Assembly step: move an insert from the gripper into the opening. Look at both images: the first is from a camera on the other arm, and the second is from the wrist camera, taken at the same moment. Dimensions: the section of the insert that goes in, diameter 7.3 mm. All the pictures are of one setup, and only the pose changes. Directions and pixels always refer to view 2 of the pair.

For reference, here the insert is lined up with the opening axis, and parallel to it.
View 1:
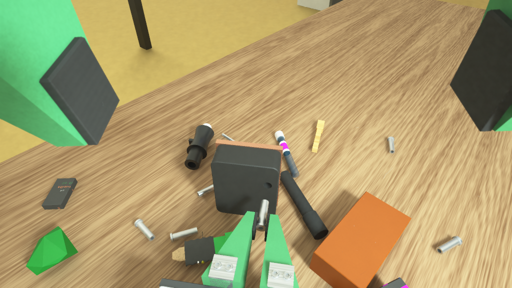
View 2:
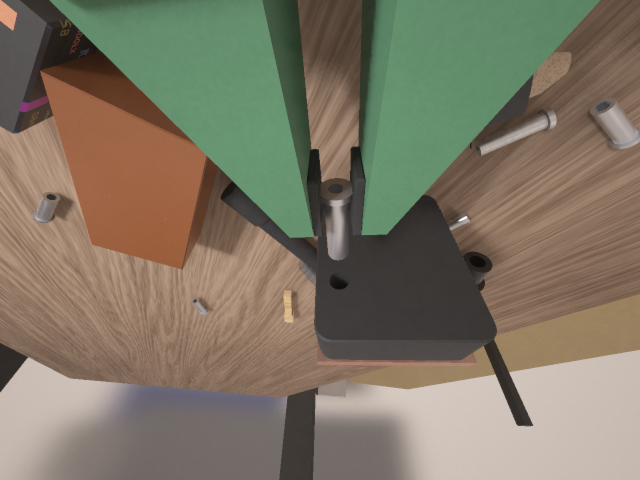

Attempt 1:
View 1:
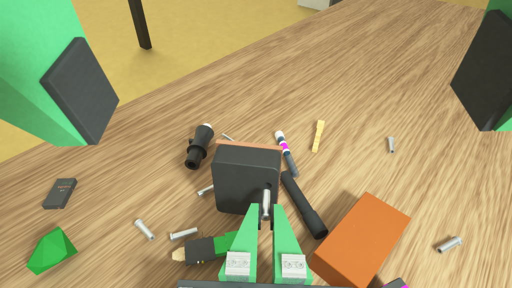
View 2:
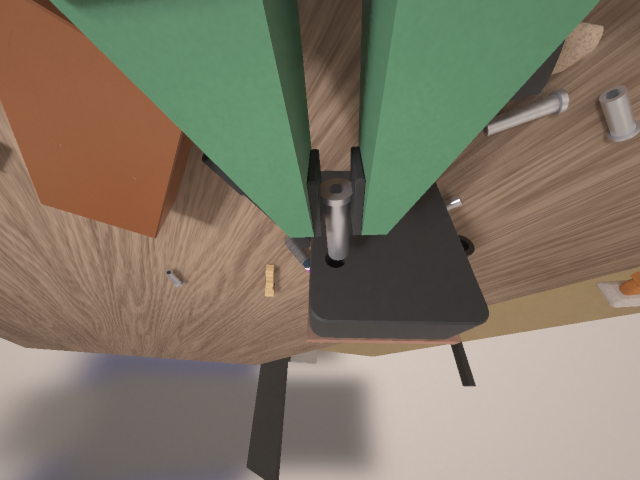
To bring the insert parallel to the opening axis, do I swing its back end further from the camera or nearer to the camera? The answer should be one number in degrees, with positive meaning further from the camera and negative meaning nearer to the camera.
-5

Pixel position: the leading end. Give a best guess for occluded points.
[338, 252]

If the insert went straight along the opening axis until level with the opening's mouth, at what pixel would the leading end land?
[335, 265]
